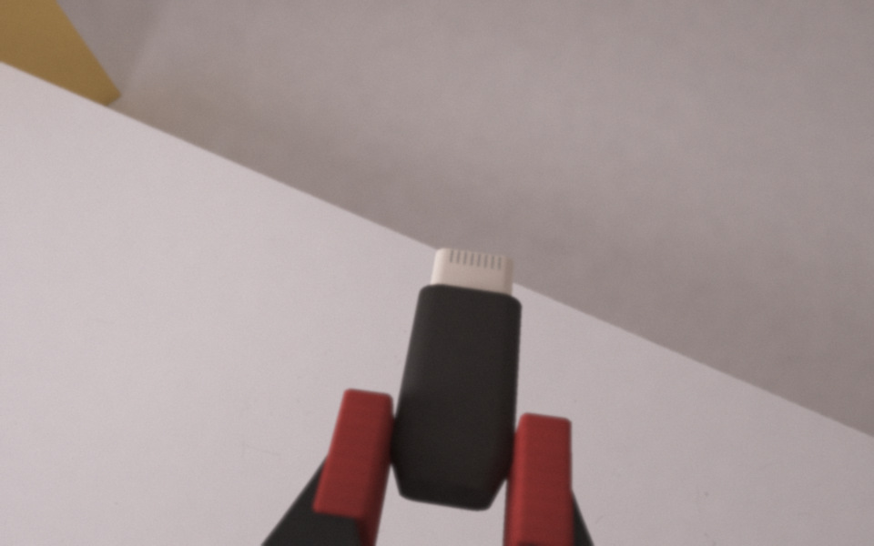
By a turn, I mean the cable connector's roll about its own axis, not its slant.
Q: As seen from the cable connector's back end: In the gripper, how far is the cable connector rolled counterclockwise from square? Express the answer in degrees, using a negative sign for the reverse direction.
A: -2
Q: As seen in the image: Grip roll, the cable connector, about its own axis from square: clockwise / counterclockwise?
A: Clockwise
